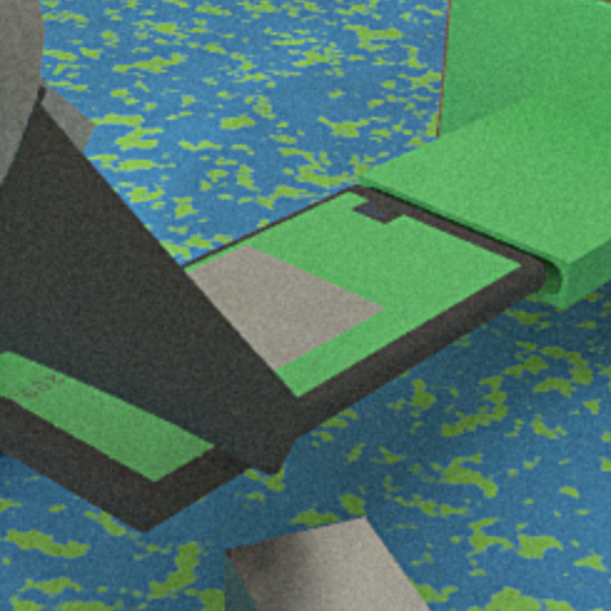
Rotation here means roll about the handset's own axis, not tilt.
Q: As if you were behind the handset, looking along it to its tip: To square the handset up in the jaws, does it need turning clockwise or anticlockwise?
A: Anticlockwise
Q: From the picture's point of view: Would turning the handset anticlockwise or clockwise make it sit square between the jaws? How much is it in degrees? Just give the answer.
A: Anticlockwise, 9°
